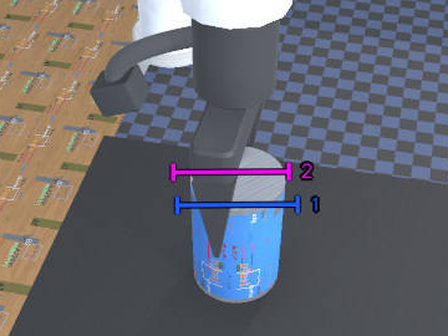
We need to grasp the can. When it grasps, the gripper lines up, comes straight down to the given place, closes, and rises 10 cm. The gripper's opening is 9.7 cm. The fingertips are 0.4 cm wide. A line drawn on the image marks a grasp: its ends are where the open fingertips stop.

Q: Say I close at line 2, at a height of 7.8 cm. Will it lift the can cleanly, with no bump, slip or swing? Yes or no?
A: No
